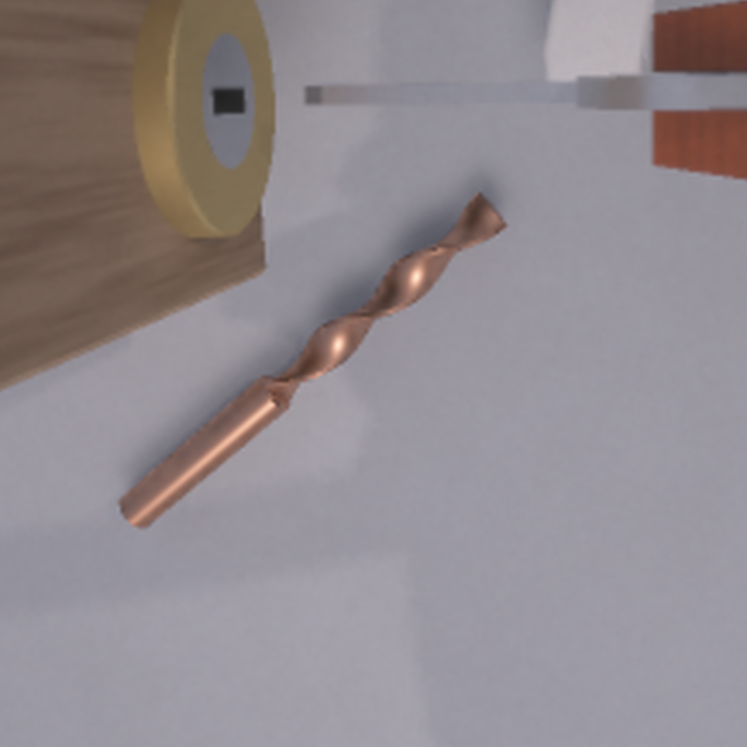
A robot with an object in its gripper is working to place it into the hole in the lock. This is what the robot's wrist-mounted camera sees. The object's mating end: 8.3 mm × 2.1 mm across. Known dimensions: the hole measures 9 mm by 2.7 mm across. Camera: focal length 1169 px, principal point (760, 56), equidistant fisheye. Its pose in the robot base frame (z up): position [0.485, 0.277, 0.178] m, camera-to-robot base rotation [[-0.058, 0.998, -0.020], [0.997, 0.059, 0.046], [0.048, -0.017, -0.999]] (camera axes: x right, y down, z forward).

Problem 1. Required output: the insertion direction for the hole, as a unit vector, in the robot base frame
[0.10, -1.00, 0.00]
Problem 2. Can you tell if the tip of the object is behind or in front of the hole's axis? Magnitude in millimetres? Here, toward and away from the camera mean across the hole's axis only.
Behind, 1 mm
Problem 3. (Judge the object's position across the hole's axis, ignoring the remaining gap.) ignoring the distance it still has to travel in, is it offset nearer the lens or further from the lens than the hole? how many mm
further from the lens, 1 mm
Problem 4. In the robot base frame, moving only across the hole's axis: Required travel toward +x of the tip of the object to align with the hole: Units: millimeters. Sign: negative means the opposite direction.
0
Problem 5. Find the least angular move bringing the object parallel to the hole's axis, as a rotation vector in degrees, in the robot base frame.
[-2, 0, 1]
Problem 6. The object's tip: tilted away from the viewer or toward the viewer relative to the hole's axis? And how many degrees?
Away, 2°
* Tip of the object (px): (308, 94)
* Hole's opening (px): (229, 100)
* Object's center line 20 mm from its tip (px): (490, 92)
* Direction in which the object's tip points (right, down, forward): [-1.00, 0.02, -0.02]
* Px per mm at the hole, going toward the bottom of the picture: 9.4
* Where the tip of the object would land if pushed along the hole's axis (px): (234, 97)
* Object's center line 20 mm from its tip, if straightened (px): (491, 88)
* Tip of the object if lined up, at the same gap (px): (304, 98)
